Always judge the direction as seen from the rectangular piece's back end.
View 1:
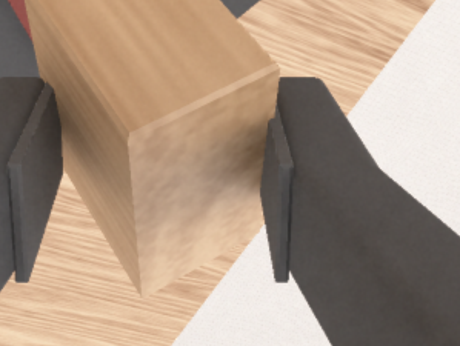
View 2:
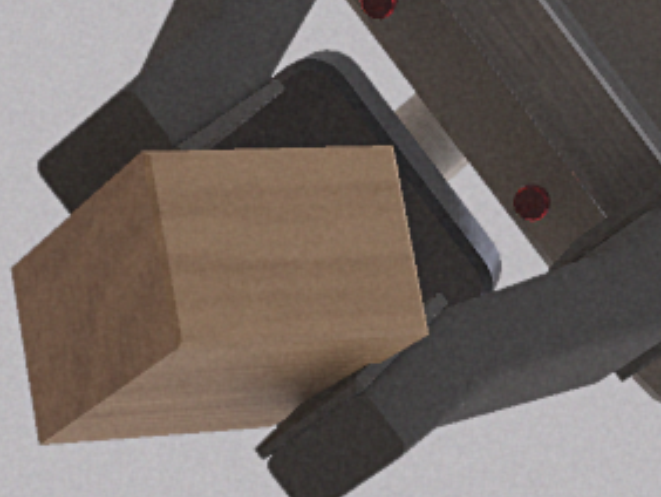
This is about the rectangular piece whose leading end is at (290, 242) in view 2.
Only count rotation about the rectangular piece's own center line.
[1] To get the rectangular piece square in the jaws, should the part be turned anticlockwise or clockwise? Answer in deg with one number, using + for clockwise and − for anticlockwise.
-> +31
